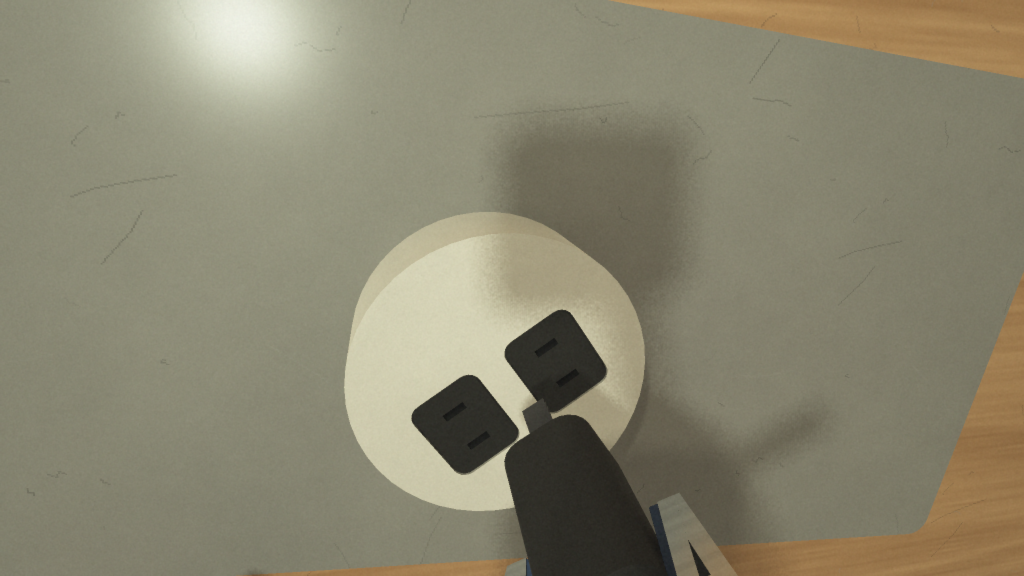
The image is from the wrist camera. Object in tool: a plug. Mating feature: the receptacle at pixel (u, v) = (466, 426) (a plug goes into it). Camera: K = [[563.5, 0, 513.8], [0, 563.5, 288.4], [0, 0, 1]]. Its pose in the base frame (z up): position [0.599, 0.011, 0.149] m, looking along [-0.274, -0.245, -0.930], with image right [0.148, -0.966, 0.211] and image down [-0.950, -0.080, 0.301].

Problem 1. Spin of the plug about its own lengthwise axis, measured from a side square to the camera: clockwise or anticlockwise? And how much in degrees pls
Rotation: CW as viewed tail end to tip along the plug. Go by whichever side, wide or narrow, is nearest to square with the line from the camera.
13° anticlockwise
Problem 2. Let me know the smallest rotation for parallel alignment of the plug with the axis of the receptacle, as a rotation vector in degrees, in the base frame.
[1, 5, 0]
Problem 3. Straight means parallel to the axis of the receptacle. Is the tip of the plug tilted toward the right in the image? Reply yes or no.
yes
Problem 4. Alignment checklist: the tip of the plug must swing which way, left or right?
left
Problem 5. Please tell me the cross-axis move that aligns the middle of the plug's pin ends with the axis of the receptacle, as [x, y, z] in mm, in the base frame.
[-15.4, 15.8, 0.0]
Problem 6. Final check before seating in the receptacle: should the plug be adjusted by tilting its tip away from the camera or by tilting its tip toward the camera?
It should be adjusted by tilting its tip 4° away from the camera.
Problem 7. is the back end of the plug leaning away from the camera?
yes
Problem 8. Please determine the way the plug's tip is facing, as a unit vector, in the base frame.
[0.09, -0.01, -1.00]
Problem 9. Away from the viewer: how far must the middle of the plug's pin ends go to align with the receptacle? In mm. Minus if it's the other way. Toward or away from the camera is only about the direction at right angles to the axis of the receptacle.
6.9
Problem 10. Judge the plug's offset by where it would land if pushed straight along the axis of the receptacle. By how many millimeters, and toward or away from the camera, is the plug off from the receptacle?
6.9 mm toward the camera.
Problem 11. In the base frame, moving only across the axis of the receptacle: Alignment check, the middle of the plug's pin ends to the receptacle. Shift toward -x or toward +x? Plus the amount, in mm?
15.4 mm -x
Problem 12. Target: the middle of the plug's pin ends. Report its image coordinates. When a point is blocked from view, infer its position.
[545, 421]
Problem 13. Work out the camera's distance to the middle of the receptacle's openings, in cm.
17.4 cm
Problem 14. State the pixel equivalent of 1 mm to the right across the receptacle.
3.4
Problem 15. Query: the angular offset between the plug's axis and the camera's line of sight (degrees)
38
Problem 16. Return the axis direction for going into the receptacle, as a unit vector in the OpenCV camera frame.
[-0.21, -0.30, 0.93]
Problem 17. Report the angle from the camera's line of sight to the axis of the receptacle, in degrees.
32
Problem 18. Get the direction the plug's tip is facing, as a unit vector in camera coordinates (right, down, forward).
[-0.18, -0.38, 0.91]
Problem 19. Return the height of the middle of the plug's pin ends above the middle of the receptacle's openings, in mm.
22.9
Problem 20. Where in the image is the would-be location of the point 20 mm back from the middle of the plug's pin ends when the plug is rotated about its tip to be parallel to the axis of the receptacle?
[568, 467]
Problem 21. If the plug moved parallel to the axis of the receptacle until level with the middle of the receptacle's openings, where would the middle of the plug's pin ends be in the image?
[525, 381]
